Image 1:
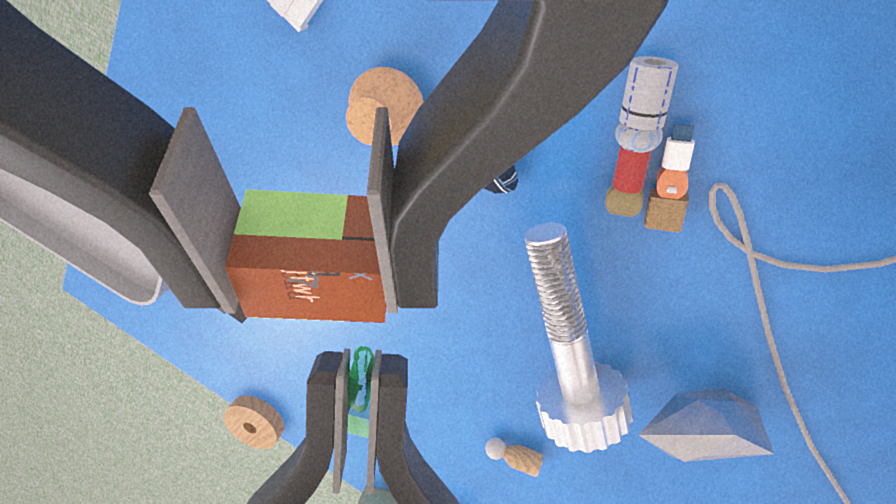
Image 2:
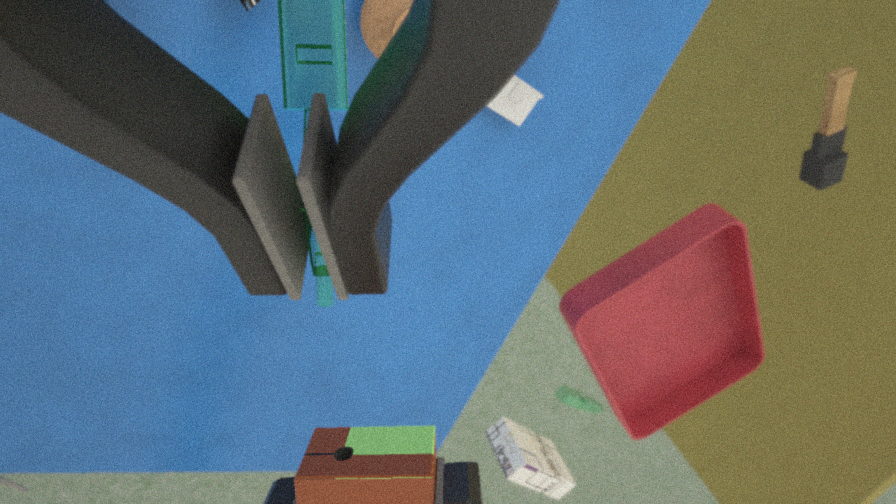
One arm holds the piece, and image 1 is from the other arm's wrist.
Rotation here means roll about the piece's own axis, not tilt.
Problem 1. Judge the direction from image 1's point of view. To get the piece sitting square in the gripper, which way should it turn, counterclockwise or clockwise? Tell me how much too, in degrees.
Counterclockwise, 12.0°
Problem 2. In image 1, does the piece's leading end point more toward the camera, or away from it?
Toward
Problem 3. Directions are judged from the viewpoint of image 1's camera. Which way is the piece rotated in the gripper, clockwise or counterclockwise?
Clockwise
